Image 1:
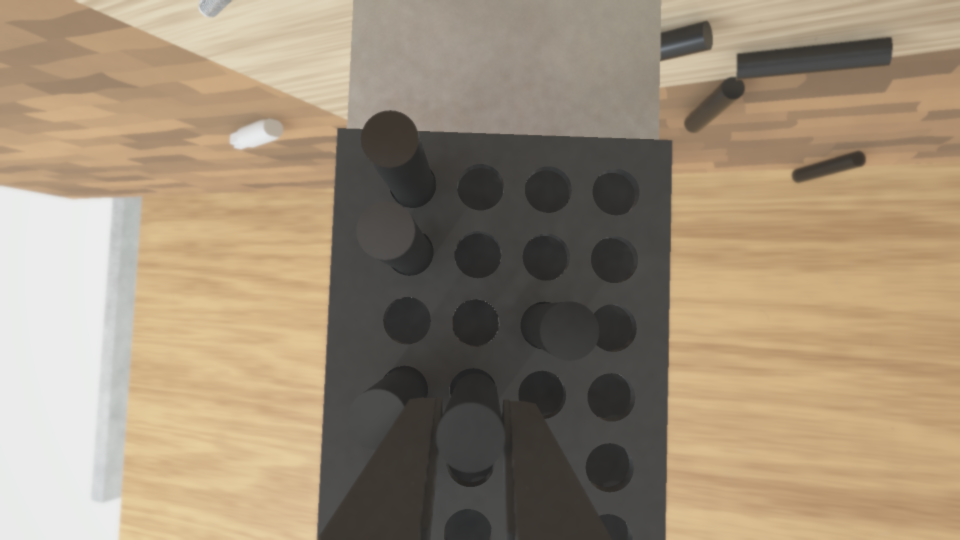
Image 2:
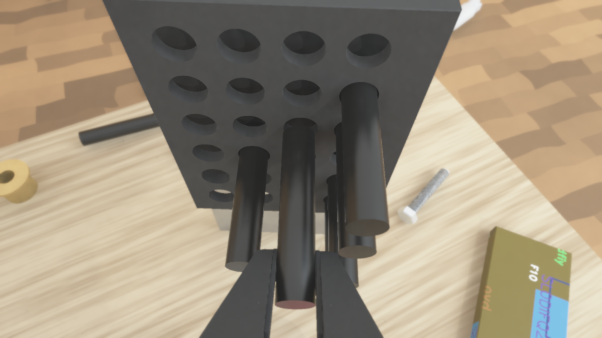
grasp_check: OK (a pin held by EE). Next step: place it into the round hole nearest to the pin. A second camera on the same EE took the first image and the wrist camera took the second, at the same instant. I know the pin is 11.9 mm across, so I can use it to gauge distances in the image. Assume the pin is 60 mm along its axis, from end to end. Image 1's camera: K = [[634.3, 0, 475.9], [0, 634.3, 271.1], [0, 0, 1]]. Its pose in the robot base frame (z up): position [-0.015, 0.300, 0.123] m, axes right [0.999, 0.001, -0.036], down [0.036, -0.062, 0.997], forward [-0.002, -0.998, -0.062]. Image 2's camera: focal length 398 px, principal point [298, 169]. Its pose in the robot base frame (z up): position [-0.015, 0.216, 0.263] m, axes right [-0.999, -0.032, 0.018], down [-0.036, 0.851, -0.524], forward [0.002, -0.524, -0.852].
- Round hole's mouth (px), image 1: [473, 392]
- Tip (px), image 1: [475, 395]
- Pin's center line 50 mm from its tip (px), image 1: [471, 427]
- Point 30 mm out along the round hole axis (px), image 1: [472, 409]
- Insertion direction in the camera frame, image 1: [0.00, 0.06, 1.00]
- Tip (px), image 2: [298, 135]
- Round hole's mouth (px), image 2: [300, 128]
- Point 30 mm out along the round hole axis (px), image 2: [298, 200]
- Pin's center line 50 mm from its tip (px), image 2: [295, 269]
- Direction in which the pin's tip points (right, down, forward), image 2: [0.02, -0.86, 0.51]
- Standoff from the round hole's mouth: 3.5 mm
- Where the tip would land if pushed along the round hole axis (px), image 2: [299, 127]
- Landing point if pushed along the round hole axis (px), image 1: [475, 393]
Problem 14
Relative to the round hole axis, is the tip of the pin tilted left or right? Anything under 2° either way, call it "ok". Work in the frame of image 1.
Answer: ok
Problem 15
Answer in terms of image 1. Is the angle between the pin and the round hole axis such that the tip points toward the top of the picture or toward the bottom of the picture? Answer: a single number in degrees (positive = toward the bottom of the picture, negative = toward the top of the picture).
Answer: +1
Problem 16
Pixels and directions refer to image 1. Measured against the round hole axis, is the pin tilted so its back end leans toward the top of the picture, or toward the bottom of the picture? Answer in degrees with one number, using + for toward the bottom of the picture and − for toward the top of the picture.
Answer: -1
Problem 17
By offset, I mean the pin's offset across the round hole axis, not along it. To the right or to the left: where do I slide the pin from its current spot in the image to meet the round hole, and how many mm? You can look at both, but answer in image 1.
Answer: To the left, 0.7 mm
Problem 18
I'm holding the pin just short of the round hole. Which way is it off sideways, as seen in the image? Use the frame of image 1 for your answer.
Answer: Right.
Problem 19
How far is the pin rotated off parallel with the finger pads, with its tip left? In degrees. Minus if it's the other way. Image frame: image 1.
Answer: -1
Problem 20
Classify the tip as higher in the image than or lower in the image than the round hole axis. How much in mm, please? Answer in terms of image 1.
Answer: Lower, 0.4 mm
